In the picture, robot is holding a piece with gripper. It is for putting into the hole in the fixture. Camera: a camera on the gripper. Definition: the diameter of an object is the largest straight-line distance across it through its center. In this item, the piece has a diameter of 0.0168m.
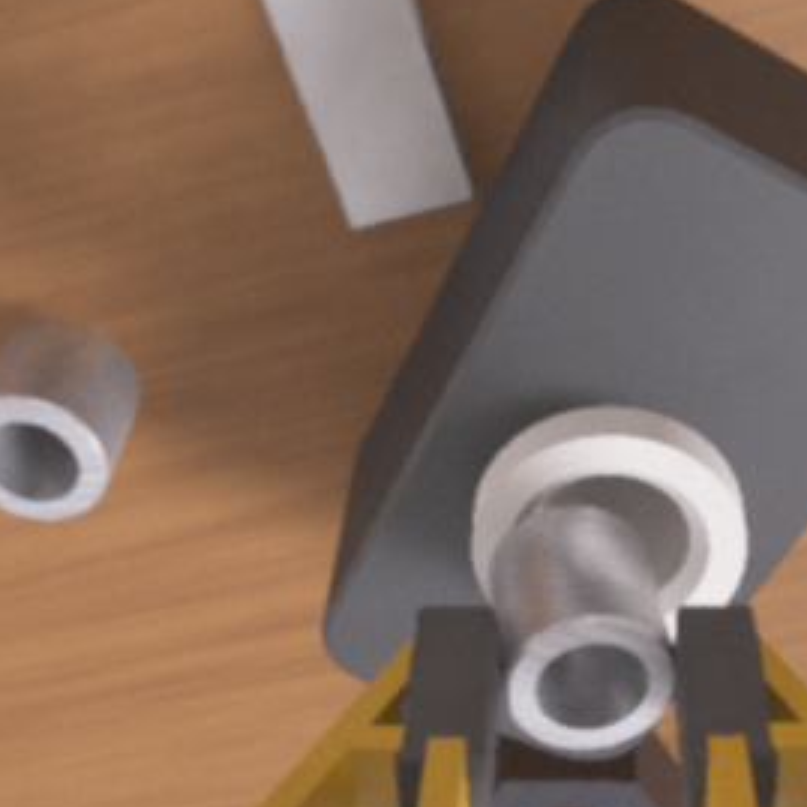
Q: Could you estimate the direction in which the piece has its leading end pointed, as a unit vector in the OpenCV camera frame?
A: [-0.15, -0.66, 0.74]

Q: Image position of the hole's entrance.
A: (609, 553)

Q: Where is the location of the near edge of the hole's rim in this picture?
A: (609, 484)

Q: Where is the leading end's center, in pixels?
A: (568, 573)

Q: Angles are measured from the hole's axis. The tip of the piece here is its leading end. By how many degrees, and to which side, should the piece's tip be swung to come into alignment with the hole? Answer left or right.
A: 7 degrees, right

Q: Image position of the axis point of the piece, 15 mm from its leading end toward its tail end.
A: (588, 667)

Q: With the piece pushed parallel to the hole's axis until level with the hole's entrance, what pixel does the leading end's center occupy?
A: (568, 565)

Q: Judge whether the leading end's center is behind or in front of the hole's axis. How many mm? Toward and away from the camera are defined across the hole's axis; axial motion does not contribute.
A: Behind, 1.6 mm

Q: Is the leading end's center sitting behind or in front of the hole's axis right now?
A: Behind

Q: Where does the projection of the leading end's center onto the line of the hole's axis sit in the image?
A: (609, 560)

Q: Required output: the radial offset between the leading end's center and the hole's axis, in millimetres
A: 4.5 mm
